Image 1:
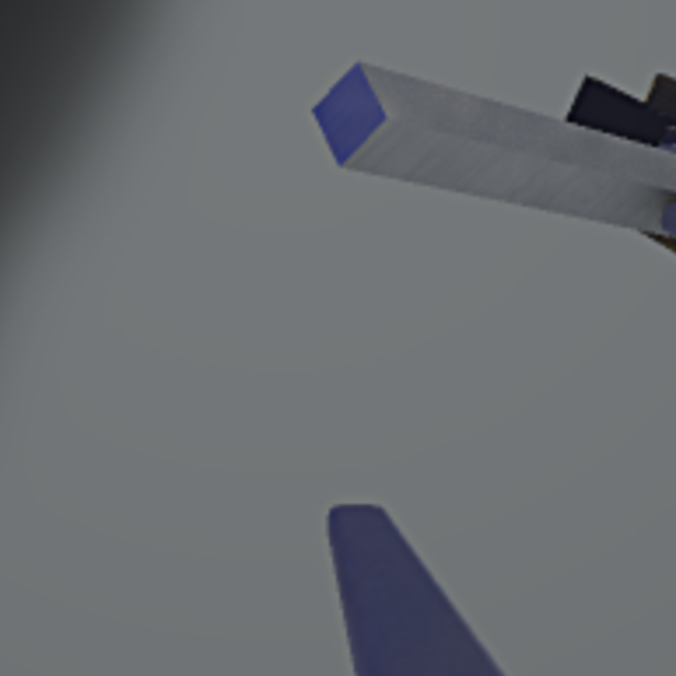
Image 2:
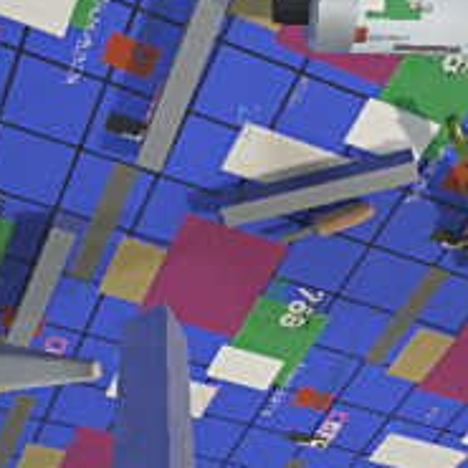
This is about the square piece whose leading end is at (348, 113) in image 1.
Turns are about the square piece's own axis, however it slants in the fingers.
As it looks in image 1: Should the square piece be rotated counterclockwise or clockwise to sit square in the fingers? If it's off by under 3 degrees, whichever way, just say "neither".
Counterclockwise
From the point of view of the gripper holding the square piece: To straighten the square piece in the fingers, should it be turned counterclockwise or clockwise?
Clockwise
